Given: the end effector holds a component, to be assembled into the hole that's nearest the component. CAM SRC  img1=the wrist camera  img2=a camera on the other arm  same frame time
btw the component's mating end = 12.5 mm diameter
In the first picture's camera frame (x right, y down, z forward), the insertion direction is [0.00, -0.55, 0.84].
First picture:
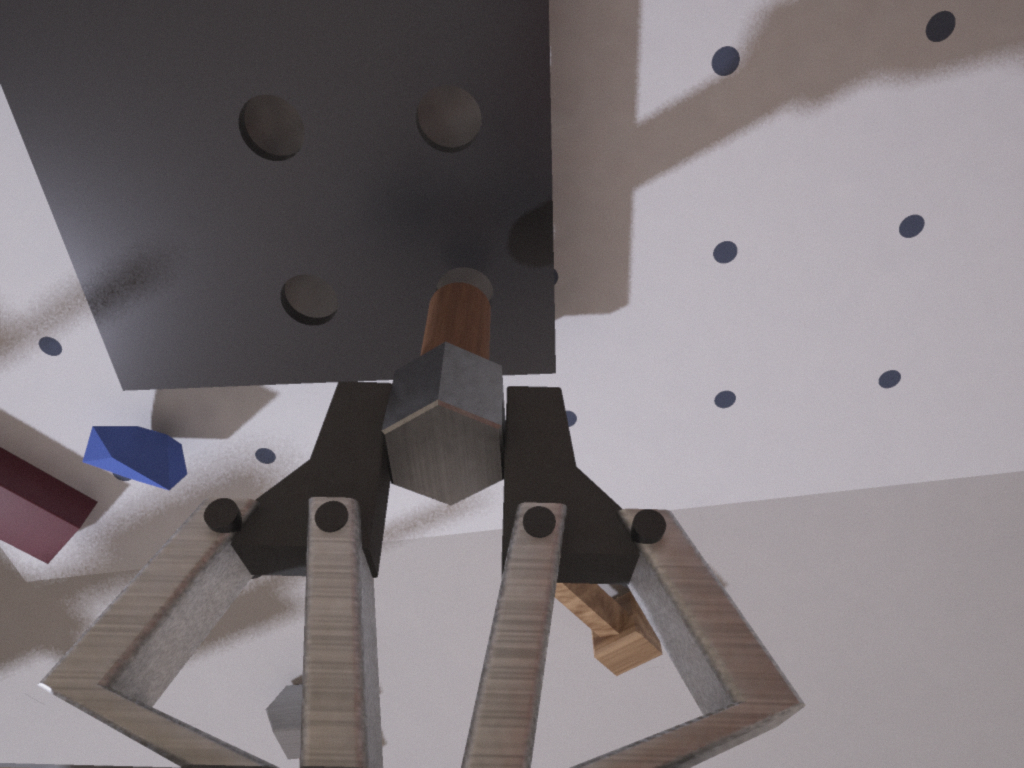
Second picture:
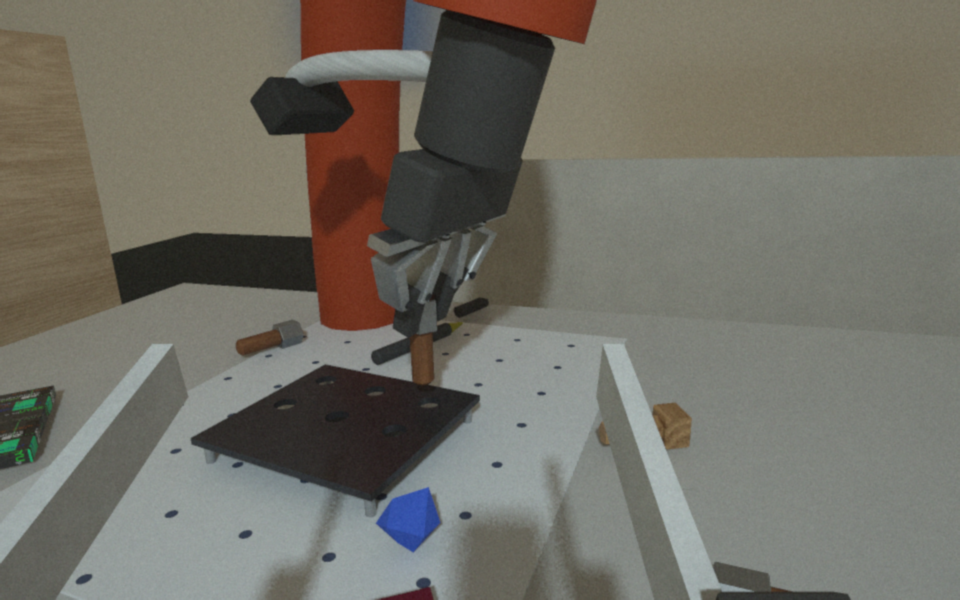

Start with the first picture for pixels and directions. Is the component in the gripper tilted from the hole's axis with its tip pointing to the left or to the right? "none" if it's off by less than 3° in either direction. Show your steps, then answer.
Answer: Tip at [460, 306]
30 mm back along its center line: [451, 388]
If it were straight, that would be at [449, 387]
The difference has a component of 2.3 px to the right
At about 5.88 px/mm, that's 2.3 / 5.88 = 0.4 mm
Its tail end leans asin(0.4 / 30) = 1° that way, so its tip points to the left
Answer: none

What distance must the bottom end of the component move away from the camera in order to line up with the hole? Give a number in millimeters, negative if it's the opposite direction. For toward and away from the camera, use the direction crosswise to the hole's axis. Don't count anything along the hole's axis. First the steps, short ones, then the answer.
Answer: The first picture: tip at [460, 306], hole at [464, 293]
The second picture: tip at [423, 381], hole at [429, 402]
Let g be the gap along the axis, d the offset away from the first picture's camera, and s the offset to the right in the first picture
s ≈ -0.6 mm
In the first picture it looks 2.7 mm out along the axis: 0.45 g + 0.89 d = 2.7
In the second picture it looks 11.5 mm out along the axis: 0.89 g - 0.31 d + 0.32 s = 11.5
Solving: g = 12.1 mm, d = -3.1 mm
Answer: 3.1

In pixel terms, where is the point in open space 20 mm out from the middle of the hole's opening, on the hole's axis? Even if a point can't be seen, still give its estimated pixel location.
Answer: [459, 339]

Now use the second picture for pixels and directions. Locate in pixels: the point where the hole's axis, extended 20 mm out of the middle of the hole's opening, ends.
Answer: [427, 369]

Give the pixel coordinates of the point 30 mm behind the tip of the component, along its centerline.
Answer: [420, 331]

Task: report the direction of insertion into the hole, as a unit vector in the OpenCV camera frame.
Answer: [0.03, 0.96, 0.29]

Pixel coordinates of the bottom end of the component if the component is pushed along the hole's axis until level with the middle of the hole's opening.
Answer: [424, 401]

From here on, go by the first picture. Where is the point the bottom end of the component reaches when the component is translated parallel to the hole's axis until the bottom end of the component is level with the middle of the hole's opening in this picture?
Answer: [463, 281]

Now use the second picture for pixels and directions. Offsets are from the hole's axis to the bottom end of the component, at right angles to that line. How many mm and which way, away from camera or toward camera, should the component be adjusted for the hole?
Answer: 1.7 mm toward the camera.

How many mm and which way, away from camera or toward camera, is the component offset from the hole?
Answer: 1.7 mm away from the camera.
